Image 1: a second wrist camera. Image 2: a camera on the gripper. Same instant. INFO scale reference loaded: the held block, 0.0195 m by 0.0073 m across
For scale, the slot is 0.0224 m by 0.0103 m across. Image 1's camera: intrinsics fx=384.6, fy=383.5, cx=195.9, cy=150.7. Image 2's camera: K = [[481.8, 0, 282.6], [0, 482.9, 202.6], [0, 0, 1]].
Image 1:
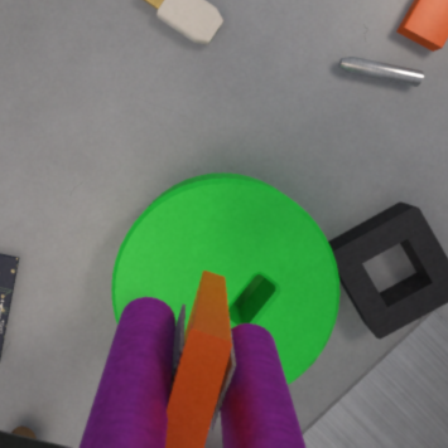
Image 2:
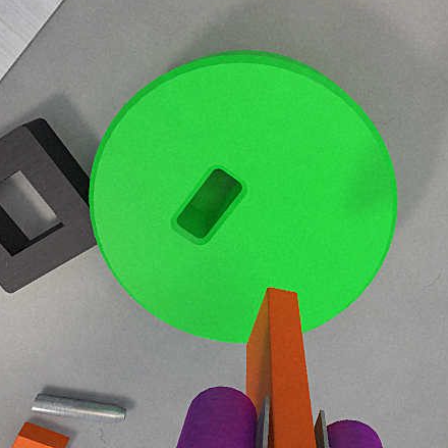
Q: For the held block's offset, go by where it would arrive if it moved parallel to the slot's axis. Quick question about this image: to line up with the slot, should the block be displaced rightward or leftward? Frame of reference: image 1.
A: It should be displaced rightward.
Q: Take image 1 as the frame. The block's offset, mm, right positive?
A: -15.9 mm
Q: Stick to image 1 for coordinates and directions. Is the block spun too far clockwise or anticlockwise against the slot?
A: anticlockwise
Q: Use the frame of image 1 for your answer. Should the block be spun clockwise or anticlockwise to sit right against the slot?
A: clockwise
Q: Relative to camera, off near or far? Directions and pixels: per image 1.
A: Near
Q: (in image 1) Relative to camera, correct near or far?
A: Far
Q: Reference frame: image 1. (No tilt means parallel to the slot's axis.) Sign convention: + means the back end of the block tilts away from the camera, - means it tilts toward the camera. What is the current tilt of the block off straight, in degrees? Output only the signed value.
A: -10
